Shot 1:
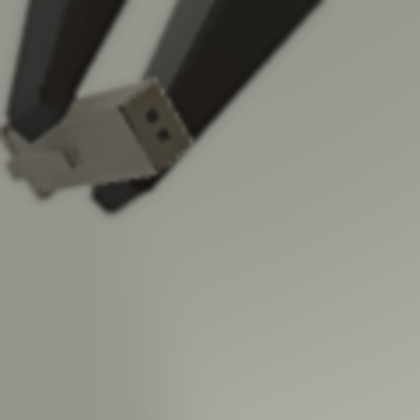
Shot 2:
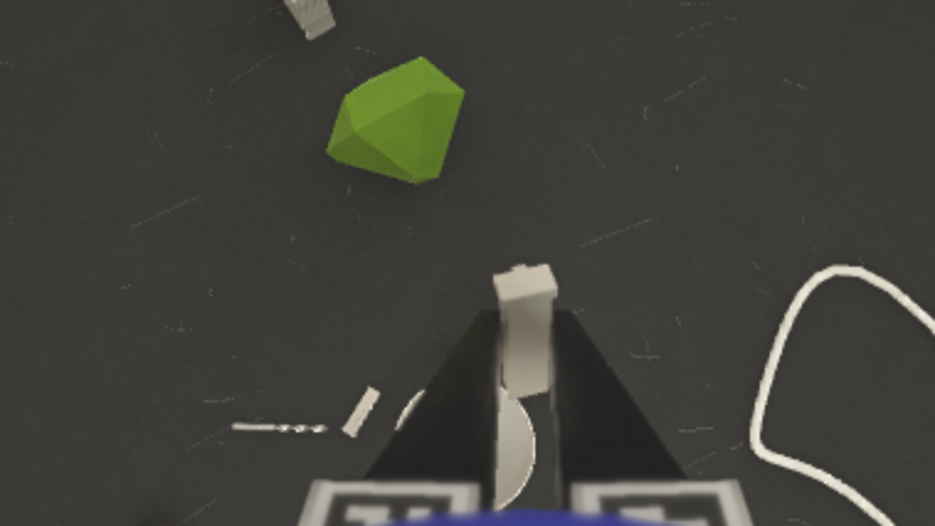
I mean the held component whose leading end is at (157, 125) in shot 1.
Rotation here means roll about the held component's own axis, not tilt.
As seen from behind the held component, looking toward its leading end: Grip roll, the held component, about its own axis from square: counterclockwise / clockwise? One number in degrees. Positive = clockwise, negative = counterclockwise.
-16
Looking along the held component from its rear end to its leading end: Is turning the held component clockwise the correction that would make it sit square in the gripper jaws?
yes
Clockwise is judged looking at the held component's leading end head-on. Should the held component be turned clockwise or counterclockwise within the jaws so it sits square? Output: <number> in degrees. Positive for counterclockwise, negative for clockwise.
16
